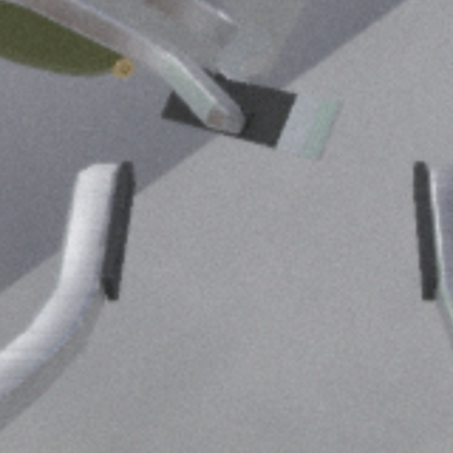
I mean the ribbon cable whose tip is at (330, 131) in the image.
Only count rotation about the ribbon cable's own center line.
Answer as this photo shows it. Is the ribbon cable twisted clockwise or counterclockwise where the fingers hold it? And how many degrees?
10.4° clockwise

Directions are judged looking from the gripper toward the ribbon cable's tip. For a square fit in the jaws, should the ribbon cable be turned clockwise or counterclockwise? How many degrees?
10.4° clockwise

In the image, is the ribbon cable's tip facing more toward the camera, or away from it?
Toward

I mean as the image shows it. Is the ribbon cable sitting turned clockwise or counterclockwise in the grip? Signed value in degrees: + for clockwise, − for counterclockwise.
10.4
